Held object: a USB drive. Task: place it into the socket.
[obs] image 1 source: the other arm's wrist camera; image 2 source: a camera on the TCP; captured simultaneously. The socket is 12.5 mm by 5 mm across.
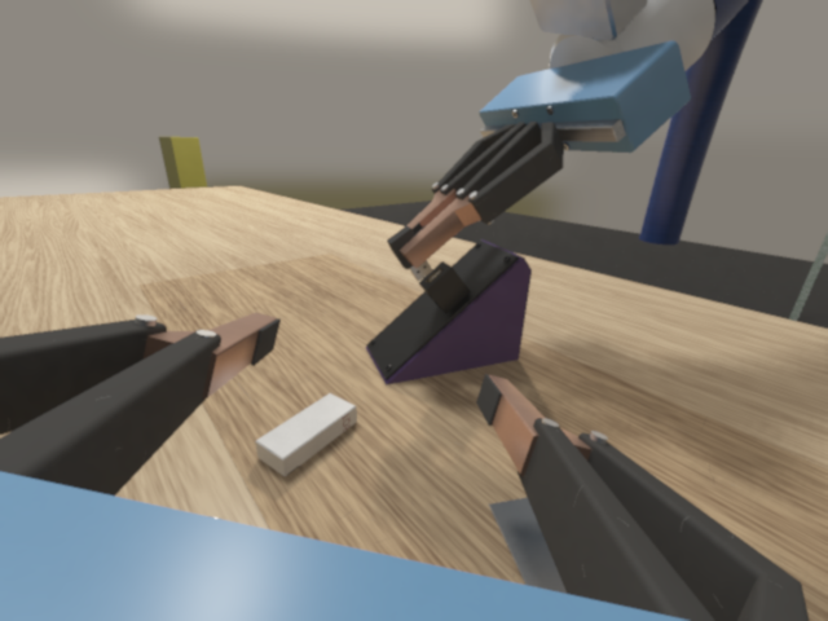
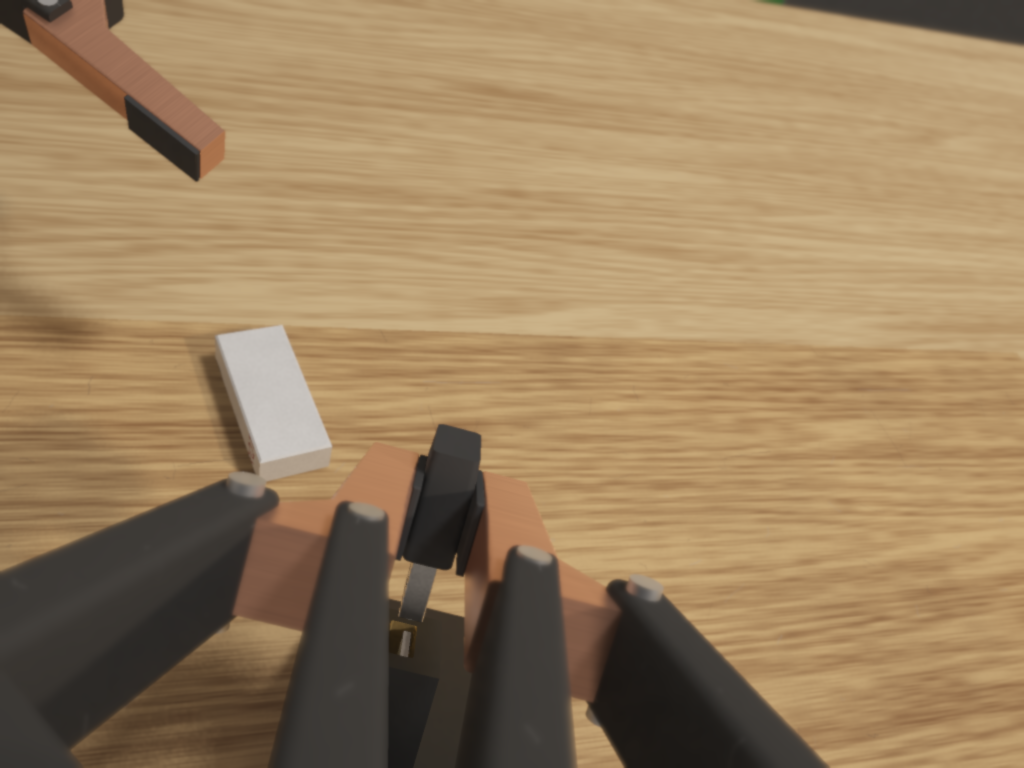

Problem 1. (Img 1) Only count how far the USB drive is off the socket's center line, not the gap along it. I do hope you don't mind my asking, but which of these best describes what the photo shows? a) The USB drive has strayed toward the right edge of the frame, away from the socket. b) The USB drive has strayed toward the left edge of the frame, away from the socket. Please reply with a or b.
b
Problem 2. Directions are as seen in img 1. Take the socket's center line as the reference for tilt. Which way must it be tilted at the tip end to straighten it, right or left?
right
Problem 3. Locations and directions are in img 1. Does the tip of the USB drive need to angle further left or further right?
Further right
